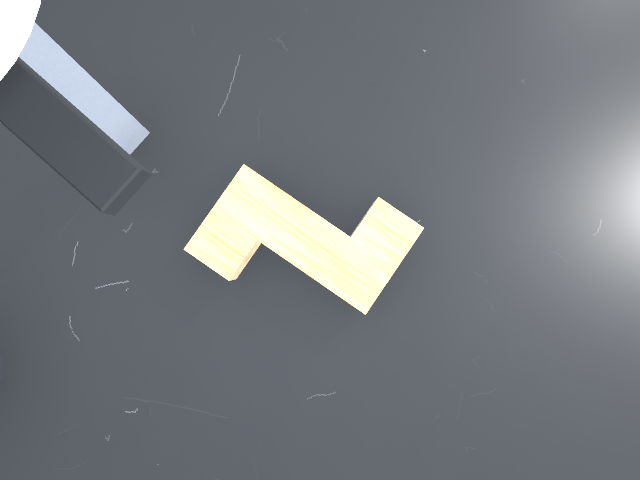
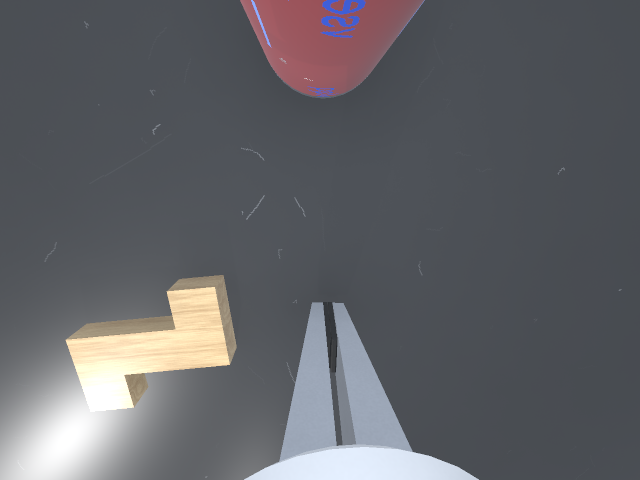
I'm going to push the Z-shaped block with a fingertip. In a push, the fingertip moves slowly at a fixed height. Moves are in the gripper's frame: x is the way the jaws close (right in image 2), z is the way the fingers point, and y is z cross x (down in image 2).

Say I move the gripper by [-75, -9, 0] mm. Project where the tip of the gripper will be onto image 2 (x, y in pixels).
[177, 297]

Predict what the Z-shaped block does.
It slides, and turns counterclockwise by about 20° (seen from above).
